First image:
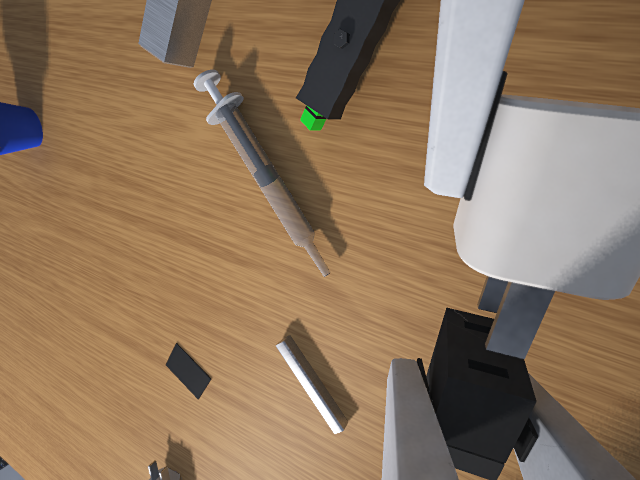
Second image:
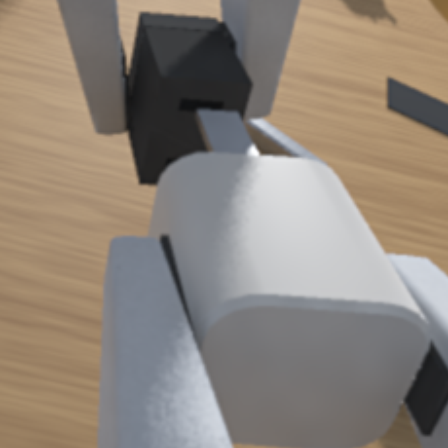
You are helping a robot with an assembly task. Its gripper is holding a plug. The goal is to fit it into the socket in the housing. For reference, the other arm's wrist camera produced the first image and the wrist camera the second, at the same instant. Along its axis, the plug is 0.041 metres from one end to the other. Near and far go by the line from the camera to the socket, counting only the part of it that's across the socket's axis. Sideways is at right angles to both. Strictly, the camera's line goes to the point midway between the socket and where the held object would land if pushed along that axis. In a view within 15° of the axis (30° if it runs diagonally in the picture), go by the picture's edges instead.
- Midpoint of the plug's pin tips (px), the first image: (497, 330)
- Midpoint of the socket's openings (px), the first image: (484, 347)
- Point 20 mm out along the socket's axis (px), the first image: (515, 265)
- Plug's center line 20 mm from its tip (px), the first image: (534, 237)
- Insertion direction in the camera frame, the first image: [-0.08, 0.89, 0.44]
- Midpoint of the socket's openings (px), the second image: (193, 136)
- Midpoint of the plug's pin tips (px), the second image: (208, 146)
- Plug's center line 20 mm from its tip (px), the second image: (244, 238)
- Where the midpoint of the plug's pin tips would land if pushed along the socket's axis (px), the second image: (197, 118)
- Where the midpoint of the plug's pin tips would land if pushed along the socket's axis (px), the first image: (486, 359)
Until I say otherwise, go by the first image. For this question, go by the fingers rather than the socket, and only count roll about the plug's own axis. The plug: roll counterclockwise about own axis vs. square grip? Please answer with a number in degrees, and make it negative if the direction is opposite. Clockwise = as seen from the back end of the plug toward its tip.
0.0
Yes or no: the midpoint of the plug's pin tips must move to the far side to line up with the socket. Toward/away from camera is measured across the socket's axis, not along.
Yes
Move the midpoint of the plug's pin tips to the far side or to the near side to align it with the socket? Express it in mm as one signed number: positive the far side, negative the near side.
3.6
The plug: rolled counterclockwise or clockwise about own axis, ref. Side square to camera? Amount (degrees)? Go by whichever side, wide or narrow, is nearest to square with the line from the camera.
Counterclockwise, 19.3°
